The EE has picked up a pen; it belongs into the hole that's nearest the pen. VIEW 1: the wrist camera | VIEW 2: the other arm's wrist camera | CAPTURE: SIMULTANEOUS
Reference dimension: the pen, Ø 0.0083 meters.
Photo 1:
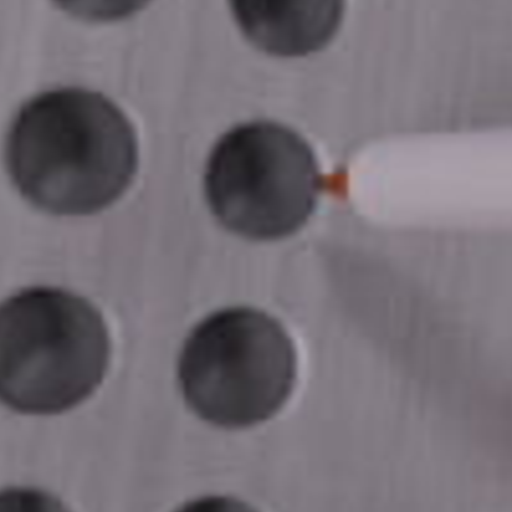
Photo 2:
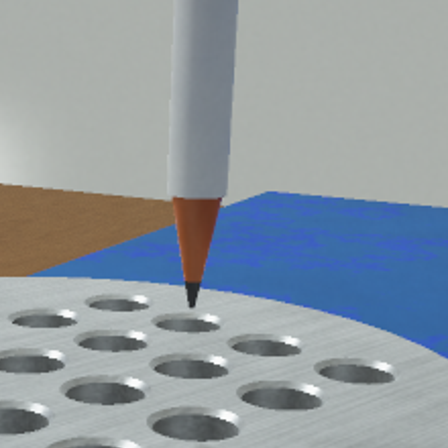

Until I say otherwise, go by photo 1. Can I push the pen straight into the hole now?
Yes. It's lined up and straight, so push it straight in.
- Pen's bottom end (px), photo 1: [320, 184]
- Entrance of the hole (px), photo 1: [268, 180]
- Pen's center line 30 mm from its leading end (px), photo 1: [459, 180]
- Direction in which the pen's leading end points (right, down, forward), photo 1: [-0.58, 0.00, 0.82]
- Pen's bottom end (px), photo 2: [191, 307]
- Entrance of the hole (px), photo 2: [196, 423]
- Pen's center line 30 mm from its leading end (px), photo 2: [202, 87]
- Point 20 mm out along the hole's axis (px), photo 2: [202, 291]
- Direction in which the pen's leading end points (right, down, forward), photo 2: [-0.02, 0.92, 0.38]
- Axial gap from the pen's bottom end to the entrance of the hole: 17.5 mm
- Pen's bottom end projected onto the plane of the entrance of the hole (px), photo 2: [186, 421]
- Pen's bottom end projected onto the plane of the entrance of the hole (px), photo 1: [255, 185]
